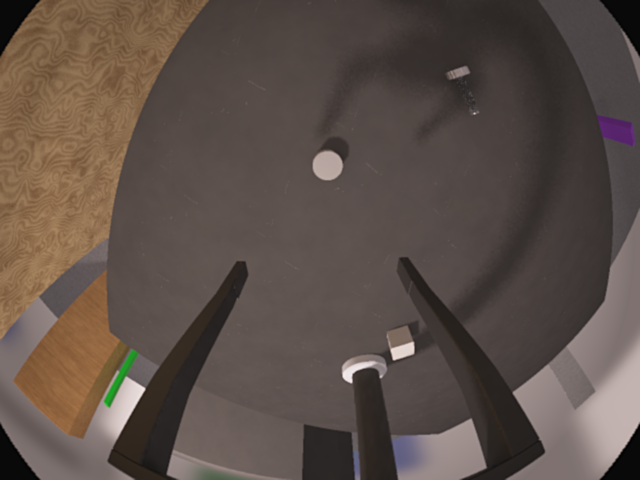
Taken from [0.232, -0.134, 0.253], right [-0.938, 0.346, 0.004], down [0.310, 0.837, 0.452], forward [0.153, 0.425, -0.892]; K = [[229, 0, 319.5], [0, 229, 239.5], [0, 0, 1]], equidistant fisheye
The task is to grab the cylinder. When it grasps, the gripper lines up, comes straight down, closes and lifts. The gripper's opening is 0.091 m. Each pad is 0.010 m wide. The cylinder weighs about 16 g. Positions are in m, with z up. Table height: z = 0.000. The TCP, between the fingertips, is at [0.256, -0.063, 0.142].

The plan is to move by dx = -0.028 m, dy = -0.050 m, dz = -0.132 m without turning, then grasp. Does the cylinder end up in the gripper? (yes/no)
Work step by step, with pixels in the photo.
Open fingertips: [286, 151] and [372, 150]
Their height above the table: 0.010 m
Way in: clear.
The fingers overlap it by 0.017 m from their tips.
They only catch its edge, so the first finger pushes it aside.
Answer: no
